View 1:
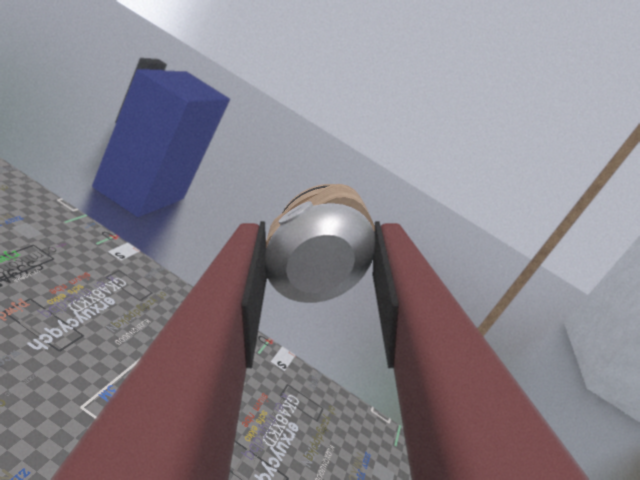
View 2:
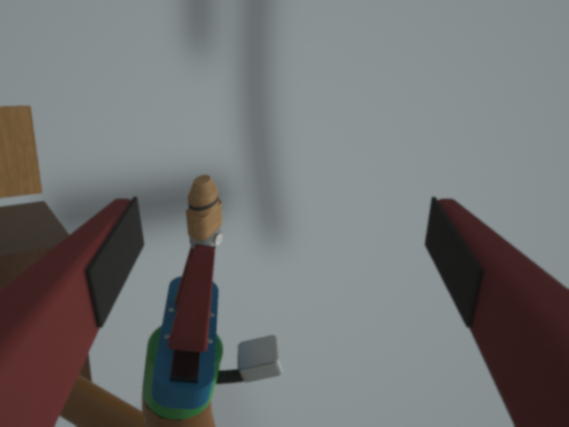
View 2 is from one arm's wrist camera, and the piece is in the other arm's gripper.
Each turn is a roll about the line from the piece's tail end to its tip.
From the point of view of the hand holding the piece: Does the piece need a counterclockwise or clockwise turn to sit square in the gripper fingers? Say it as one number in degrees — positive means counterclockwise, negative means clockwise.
-31

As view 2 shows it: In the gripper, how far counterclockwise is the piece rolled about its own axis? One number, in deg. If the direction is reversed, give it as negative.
-31

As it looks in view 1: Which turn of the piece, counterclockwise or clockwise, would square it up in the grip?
Clockwise
